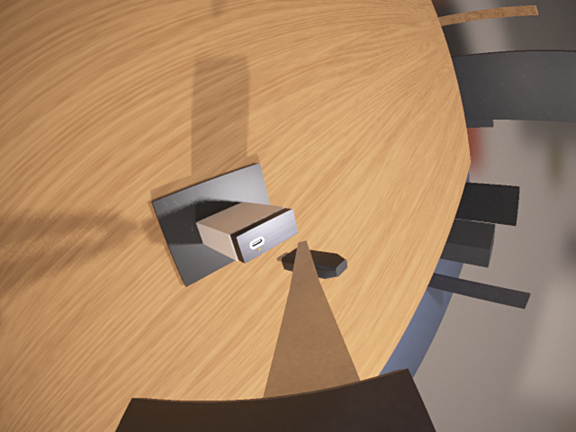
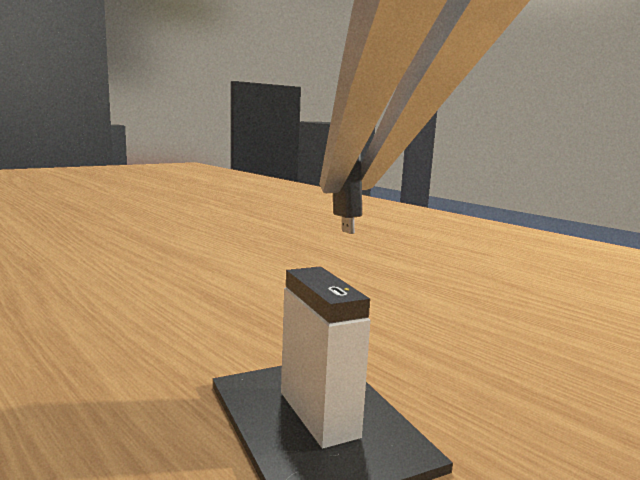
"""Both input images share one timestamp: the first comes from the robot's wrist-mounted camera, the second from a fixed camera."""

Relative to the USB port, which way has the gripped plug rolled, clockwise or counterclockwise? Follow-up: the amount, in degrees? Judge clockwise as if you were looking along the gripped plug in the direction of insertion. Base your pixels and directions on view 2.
0 degrees

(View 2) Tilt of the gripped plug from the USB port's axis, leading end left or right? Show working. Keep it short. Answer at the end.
Leading end at (348, 232)
20 mm back along its center line: (346, 183)
If it were straight, that would be at (351, 183)
The difference has a component of 4.6 px left
At about 2.52 px/mm, that's 4.6 / 2.52 = 1.8 mm
Its tail end leans asin(1.8 / 20) = 5° that way, so its leading end points right
So: Right

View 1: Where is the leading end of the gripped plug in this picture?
(281, 256)

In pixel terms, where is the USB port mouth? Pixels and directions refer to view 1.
(257, 242)

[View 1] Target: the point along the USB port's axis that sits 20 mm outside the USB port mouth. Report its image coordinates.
(277, 249)

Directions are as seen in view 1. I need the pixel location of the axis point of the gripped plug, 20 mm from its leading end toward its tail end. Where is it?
(309, 262)

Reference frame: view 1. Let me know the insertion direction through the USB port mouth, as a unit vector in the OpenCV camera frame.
[-0.66, -0.11, 0.75]

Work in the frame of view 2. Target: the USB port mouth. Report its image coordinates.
(337, 291)

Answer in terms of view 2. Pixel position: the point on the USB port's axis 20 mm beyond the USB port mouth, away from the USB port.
(340, 245)

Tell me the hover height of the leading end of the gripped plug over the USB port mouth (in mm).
25.6

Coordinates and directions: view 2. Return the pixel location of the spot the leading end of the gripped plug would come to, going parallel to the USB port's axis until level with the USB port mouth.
(344, 292)

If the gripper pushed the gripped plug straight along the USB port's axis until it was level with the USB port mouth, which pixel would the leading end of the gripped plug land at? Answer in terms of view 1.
(255, 247)
